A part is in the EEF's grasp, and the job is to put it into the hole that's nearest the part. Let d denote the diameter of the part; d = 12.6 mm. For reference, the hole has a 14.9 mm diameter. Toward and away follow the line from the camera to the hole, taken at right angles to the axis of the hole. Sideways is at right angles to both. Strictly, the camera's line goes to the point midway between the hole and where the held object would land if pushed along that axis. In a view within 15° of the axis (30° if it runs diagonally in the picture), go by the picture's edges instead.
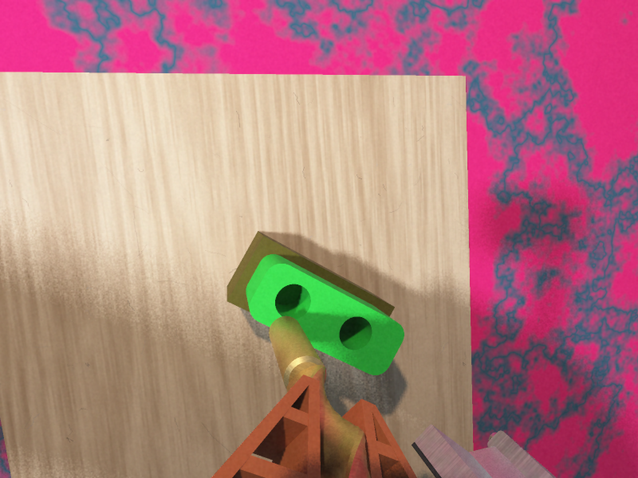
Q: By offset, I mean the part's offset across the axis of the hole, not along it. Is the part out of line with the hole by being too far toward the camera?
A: No

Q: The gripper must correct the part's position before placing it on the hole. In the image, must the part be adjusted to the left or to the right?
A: To the right

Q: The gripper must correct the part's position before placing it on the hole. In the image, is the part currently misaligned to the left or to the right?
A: To the left
